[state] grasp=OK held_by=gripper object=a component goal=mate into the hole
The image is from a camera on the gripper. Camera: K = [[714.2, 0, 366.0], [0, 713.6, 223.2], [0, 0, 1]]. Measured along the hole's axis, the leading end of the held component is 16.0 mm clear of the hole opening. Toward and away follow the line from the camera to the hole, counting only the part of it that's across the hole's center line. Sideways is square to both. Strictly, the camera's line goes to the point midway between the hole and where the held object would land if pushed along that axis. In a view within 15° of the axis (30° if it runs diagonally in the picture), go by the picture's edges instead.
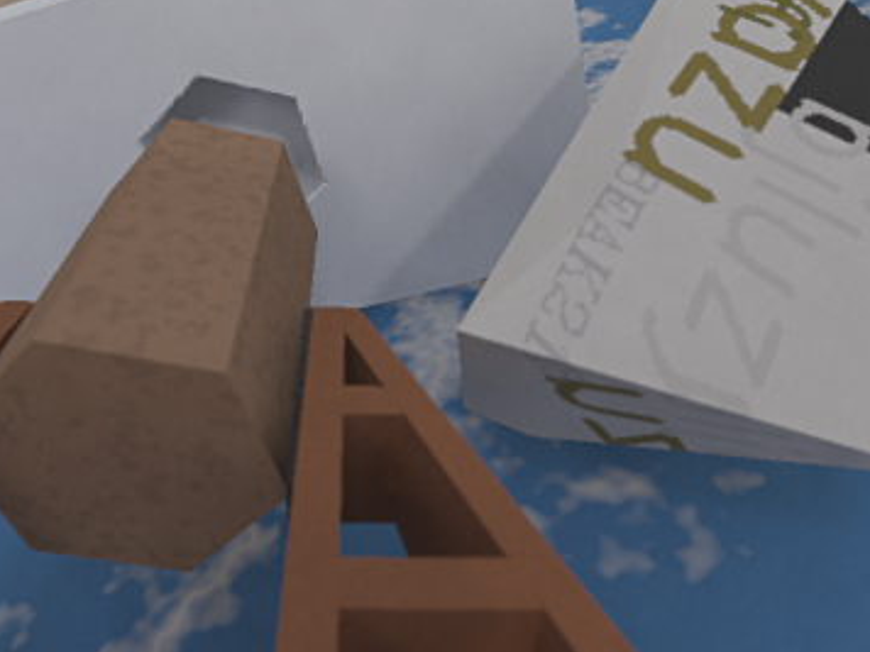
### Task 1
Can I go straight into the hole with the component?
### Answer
Yes. It's lined up and straight, so slide it straight in.
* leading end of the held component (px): [216, 211]
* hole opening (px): [233, 163]
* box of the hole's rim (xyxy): [145, 80, 320, 237]
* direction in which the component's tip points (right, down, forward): [-0.01, -0.49, 0.87]
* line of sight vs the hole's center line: 26°
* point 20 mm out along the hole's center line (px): [211, 225]
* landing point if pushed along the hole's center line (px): [233, 163]
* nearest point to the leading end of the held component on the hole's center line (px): [216, 211]
